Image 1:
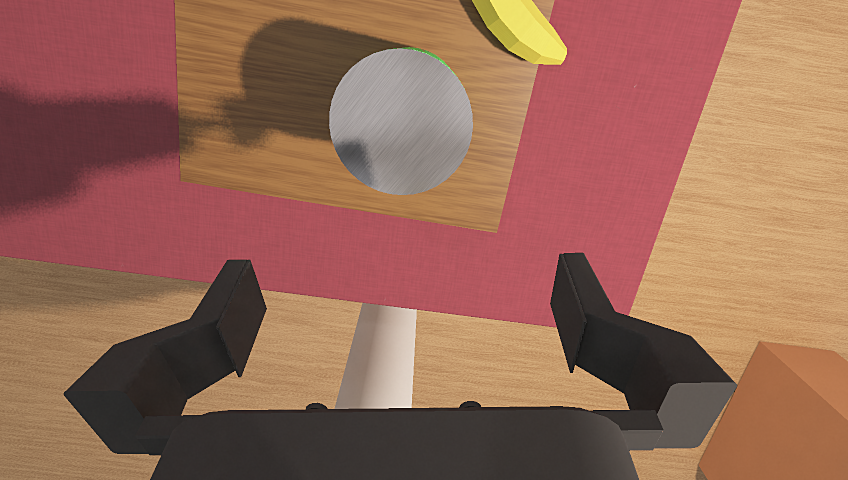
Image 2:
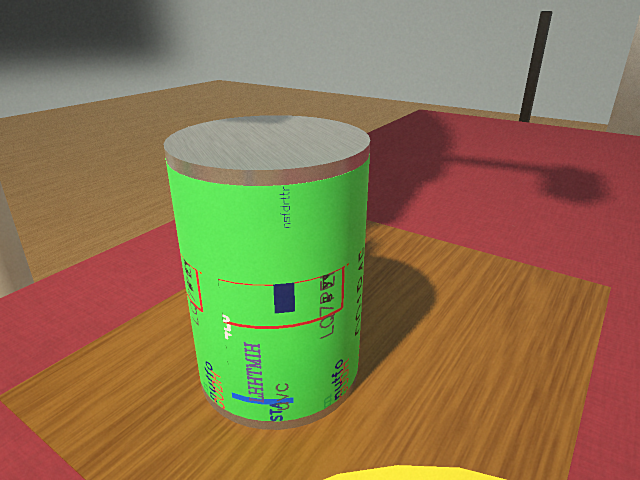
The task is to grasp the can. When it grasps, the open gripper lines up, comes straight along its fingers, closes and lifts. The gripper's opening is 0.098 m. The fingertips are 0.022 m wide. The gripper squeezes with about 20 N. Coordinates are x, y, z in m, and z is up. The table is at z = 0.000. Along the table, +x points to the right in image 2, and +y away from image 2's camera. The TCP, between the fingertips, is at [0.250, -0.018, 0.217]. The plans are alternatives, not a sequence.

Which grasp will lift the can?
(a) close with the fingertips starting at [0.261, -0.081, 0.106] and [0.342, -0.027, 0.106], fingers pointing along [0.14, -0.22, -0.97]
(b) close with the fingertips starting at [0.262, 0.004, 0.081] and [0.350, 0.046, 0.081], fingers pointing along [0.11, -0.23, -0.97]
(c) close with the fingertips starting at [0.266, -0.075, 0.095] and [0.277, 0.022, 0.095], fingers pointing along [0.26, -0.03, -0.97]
(c)

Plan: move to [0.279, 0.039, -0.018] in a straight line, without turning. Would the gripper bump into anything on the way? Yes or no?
Yes

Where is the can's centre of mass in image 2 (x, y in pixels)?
[275, 266]

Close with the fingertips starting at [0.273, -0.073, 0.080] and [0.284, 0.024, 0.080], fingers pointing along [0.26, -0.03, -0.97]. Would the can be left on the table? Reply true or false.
false

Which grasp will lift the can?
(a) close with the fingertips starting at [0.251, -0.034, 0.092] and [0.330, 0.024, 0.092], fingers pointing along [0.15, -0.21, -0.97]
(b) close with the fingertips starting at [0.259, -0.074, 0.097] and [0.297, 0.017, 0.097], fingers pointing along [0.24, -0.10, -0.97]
(b)

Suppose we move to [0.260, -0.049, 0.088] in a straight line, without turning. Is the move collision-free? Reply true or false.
false
